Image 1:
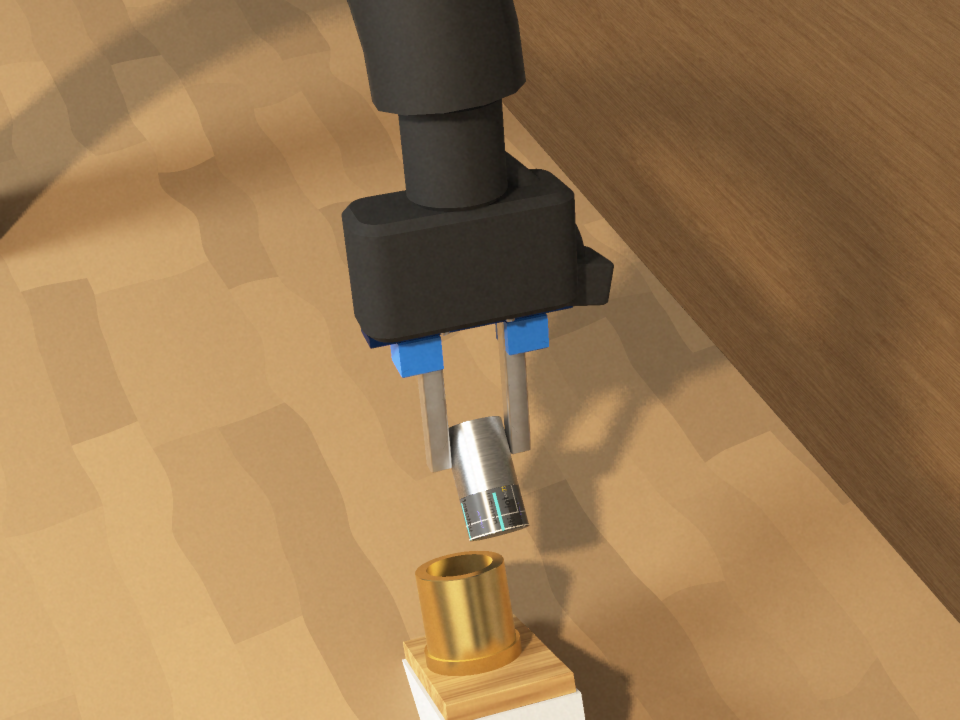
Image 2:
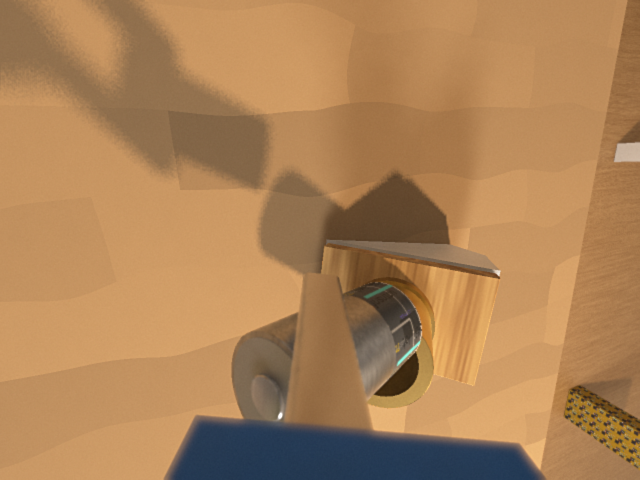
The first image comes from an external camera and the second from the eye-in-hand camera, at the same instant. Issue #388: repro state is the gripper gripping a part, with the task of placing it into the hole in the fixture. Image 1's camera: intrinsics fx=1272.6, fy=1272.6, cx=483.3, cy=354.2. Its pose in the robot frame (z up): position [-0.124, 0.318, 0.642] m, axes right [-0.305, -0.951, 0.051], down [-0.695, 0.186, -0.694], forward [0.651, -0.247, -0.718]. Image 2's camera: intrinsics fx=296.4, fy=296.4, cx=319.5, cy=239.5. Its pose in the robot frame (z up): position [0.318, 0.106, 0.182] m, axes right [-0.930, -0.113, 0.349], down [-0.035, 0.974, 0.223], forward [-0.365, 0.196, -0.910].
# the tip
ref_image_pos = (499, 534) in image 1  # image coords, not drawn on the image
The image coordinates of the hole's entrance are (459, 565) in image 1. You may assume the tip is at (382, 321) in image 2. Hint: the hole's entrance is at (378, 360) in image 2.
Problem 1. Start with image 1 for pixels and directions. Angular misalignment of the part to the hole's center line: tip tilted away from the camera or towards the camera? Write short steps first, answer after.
If it were straight, the part would be seen about 74° from end-on
It's seen about 93° from end-on
Its tail end leans 93 - 74 = 19° away from the camera, so its tip points towards the camera
Answer: Towards
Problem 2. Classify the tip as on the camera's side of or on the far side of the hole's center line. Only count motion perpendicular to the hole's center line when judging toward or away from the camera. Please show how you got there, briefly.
Image 1: tip at (499, 534), hole at (459, 565)
Image 2: tip at (382, 321), hole at (378, 360)
Let g be the gap along the axis, d the offset away from image 1's camera, and s the offset to the right in image 1
s ≈ 23.9 mm
In image 1 it looks 12.6 mm out along the axis: 0.96 g + 0.29 d - 0.01 s = 12.6
In image 2 it looks -2.6 mm across the axis (right is positive): -0.99 d + 0.14 s = -2.6
Solving: g = 11.6 mm, d = 6.0 mm
Answer: Far side
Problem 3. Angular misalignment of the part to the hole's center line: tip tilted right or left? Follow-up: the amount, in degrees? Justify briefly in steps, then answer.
Tip at (499, 534)
50 mm back along its center line: (476, 443)
If it were straight, that would be at (485, 443)
The difference has a component of 8.0 px left
At about 1.87 px/mm, that's 8.0 / 1.87 = 4.3 mm
Its tail end leans asin(4.3 / 50) = 5° that way, so its tip points right
Answer: 5° right
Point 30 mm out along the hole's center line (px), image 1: (450, 510)
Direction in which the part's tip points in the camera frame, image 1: [0.25, 0.95, -0.20]
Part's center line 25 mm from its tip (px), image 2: (348, 343)
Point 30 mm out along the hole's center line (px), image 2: (366, 404)
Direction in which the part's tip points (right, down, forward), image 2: [0.63, -0.09, 0.77]
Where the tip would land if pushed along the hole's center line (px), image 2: (385, 311)
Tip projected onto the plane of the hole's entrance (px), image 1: (503, 554)
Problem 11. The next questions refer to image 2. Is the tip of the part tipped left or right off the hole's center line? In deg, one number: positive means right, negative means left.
20
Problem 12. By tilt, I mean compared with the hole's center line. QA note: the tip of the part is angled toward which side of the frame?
Right
